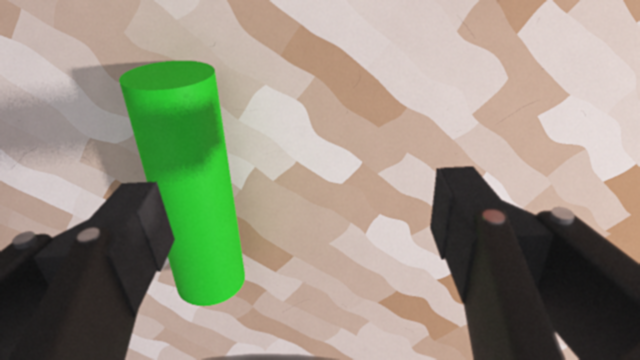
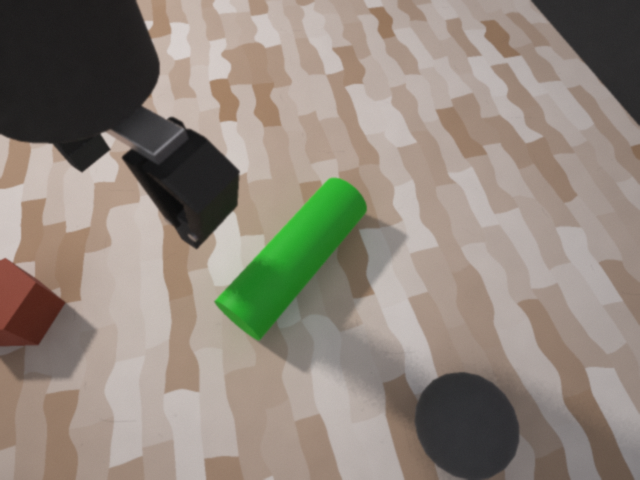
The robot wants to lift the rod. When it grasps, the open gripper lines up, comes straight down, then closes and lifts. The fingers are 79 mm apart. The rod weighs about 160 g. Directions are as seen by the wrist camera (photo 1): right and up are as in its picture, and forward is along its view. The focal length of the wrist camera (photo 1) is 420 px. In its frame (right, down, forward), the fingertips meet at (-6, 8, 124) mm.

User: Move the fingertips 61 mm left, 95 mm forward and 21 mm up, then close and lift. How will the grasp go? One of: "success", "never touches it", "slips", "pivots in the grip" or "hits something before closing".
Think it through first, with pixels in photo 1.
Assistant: Open fingertips: (116, 158) and (266, 151)
Their height above the table: 13 mm
Way in: clear.
The fingers overlap it by 28 mm from their tips.
Width at the pads: 41 mm
Once gripped, the pads press on it head-on.
Weight: about 160 g
Center of mass: (193, 192), 19 mm horizontally from the middle of where it's gripped
The pads can hold that.
Answer: success

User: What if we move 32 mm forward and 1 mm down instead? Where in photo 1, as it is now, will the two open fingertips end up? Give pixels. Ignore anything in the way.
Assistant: (198, 206) and (409, 196)

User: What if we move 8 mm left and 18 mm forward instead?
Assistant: (161, 207) and (393, 196)

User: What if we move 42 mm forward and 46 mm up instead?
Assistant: (205, 87) and (403, 76)

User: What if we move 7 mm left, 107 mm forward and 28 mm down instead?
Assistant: (224, 247) and (366, 241)
